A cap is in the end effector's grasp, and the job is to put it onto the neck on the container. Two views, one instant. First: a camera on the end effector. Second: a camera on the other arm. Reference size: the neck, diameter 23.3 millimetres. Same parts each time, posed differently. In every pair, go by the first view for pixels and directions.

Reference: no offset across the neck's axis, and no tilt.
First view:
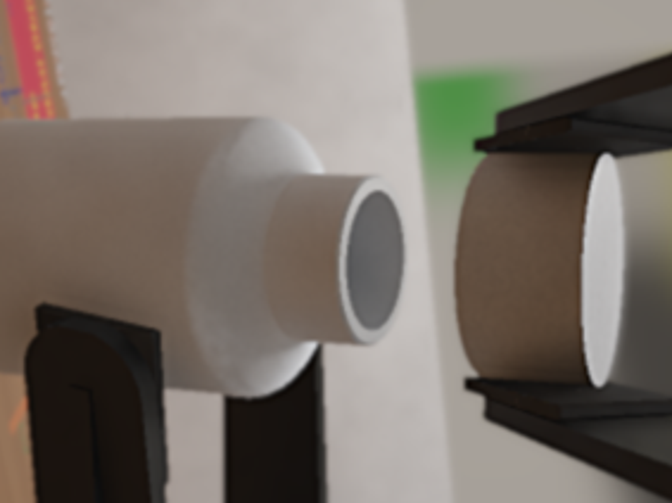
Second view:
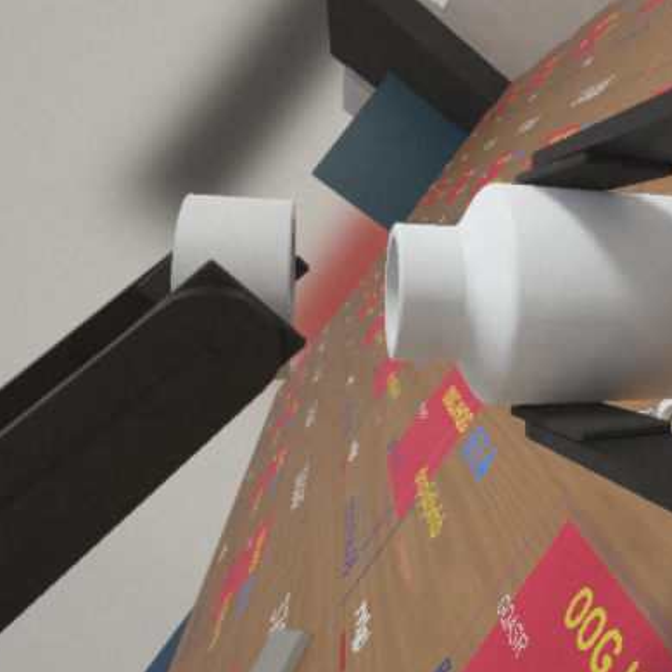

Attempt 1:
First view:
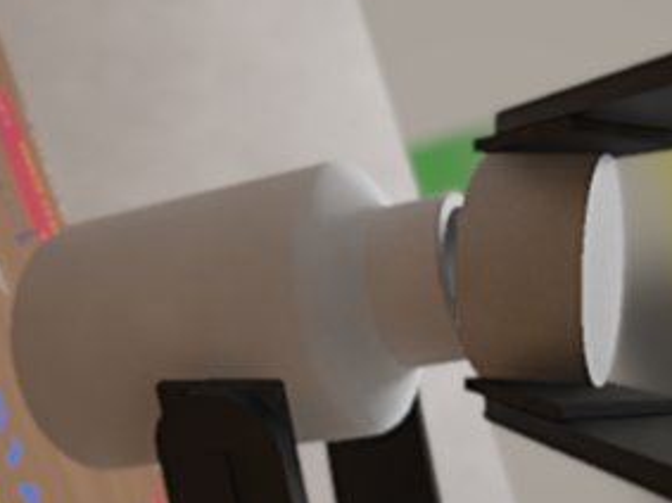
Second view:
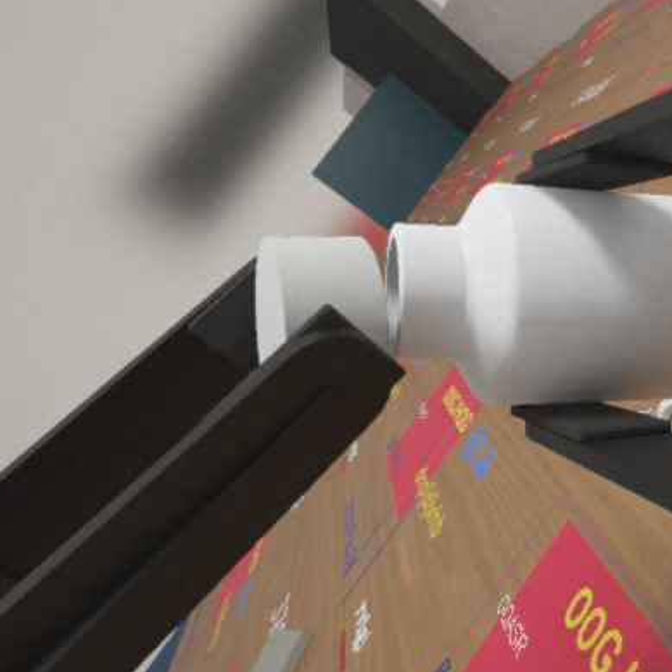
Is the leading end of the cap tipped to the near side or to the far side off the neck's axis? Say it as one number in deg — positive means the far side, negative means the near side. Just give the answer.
0

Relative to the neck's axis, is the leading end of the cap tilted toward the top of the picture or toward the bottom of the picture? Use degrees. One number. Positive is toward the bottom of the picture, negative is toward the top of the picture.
-13
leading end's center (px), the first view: (489, 264)
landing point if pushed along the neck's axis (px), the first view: (457, 271)
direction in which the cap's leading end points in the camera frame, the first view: [-0.96, -0.03, 0.29]
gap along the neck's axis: 4.6 mm

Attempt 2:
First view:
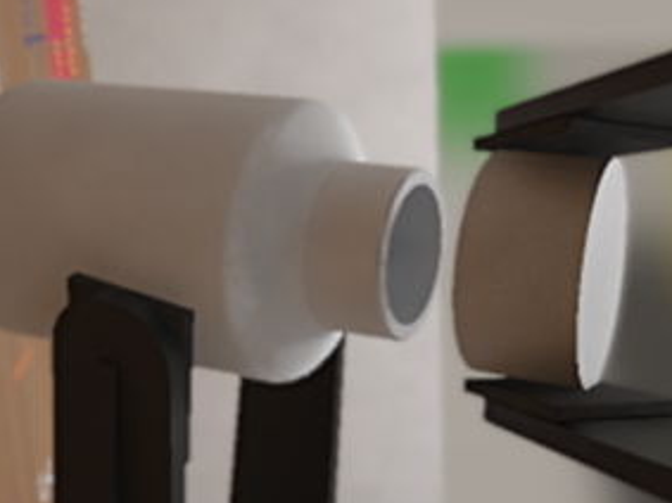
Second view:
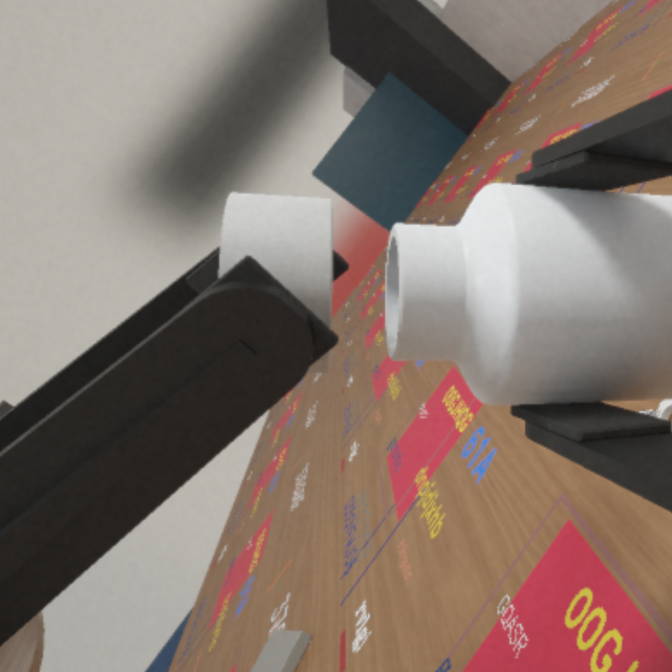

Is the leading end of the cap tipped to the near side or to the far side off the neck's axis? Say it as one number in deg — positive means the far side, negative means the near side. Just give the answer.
0

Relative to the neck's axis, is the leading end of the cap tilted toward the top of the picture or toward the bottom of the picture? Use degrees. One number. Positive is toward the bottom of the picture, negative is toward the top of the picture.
0
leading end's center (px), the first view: (490, 260)
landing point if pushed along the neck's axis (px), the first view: (418, 250)
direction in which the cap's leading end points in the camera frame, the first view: [-0.95, -0.11, 0.30]
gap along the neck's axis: 10.1 mm

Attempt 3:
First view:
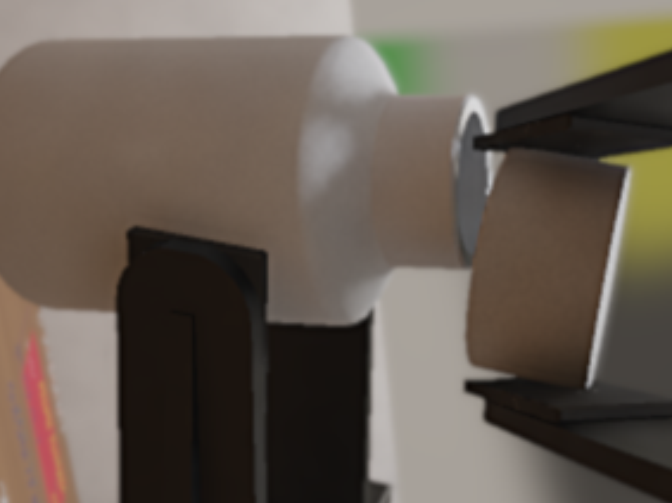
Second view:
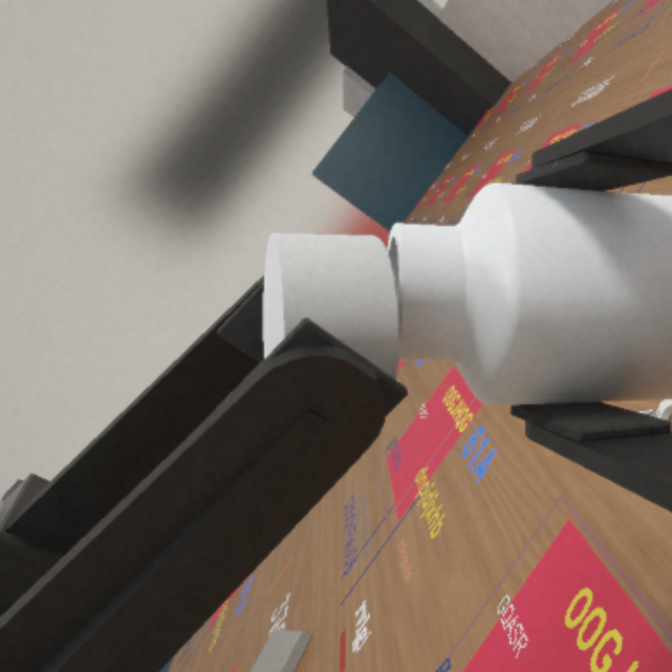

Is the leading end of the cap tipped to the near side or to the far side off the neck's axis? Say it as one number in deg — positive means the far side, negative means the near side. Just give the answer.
-1

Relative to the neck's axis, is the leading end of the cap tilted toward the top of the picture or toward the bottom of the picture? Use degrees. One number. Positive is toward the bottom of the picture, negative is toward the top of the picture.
-9
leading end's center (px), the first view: (493, 256)
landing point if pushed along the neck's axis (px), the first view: (468, 255)
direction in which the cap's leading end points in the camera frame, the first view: [-0.97, -0.18, 0.17]
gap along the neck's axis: 3.4 mm
